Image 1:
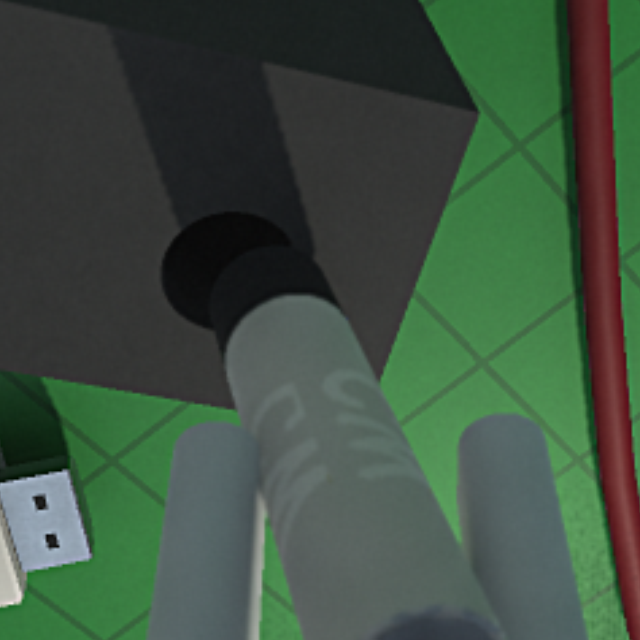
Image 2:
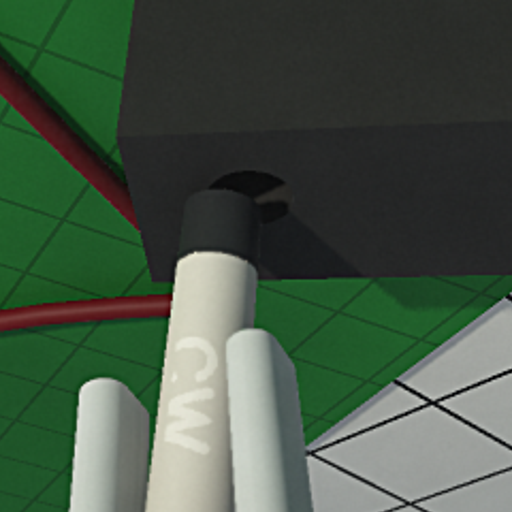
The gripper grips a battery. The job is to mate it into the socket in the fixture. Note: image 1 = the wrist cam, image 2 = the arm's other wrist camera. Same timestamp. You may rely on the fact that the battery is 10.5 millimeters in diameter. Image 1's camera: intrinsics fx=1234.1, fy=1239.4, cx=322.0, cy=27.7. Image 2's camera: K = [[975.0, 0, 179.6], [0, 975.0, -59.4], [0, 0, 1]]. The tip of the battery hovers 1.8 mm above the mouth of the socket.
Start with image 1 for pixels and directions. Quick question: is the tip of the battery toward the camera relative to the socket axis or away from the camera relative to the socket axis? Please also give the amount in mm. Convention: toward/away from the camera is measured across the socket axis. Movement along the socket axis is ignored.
Away, 2.0 mm

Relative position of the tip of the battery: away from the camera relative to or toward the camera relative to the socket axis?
Away

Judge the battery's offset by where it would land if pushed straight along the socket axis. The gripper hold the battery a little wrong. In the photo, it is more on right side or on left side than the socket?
Right side

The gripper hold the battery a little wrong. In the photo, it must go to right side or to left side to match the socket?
Left side

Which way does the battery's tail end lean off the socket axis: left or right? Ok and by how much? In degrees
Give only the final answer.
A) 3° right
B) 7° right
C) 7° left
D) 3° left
B

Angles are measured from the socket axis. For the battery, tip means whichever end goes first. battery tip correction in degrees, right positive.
7

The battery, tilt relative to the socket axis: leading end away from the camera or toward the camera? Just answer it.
Away

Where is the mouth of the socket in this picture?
(230, 272)

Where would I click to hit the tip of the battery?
(268, 299)

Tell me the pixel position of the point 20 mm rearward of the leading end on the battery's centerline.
(321, 433)

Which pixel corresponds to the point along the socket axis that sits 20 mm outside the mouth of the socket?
(242, 425)

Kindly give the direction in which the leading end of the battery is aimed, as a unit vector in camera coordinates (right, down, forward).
[-0.23, -0.27, 0.94]

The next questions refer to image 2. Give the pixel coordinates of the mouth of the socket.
(249, 198)

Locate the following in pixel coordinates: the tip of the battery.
(223, 206)

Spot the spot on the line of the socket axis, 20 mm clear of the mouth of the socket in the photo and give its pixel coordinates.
(250, 334)

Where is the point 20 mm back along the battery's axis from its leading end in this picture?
(208, 354)

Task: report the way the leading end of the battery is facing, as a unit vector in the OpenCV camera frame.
[0.12, -0.72, 0.69]

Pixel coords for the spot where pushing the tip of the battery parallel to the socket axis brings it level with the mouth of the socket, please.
(223, 196)

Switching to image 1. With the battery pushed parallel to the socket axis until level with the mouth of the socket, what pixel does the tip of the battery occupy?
(267, 287)
